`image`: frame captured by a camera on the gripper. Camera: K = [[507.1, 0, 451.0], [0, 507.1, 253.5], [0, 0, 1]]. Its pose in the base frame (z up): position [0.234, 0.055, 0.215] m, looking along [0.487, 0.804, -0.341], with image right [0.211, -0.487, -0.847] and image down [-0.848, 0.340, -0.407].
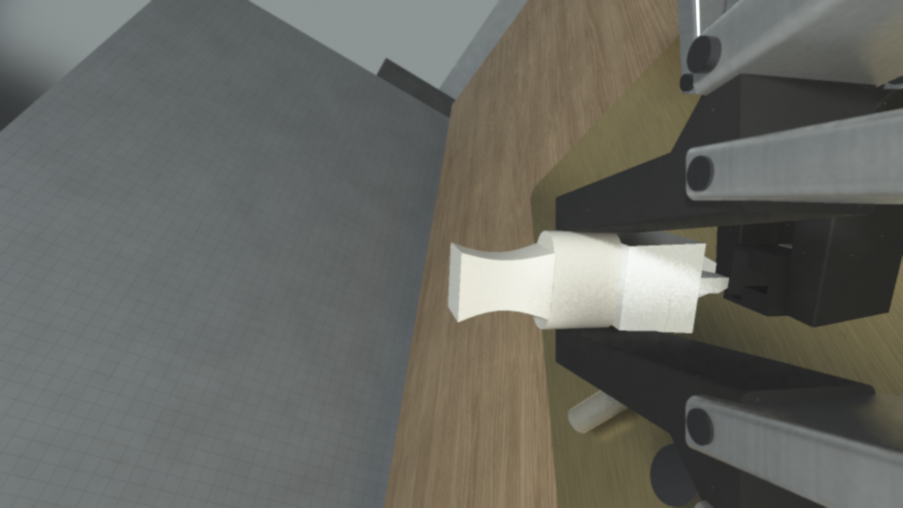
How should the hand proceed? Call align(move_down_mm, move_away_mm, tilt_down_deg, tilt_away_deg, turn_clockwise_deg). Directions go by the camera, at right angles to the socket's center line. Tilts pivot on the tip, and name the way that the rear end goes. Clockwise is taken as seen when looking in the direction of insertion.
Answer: align(-0.1, 0.0, 0, 0, 0)
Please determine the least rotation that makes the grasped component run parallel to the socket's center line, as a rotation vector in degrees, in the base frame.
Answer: [0, 0, 0]
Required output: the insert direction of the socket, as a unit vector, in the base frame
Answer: [0.30, -0.31, -0.90]
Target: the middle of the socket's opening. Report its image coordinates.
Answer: x=748, y=278
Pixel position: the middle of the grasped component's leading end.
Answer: x=717, y=279
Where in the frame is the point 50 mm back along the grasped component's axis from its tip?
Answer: x=518, y=280
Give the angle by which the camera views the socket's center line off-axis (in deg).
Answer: 48°
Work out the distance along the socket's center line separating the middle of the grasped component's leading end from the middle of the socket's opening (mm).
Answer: 9 mm
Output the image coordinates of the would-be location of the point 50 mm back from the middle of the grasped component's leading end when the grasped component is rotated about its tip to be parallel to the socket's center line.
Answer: x=518, y=280
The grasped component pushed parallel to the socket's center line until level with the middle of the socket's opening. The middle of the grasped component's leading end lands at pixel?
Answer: x=748, y=278
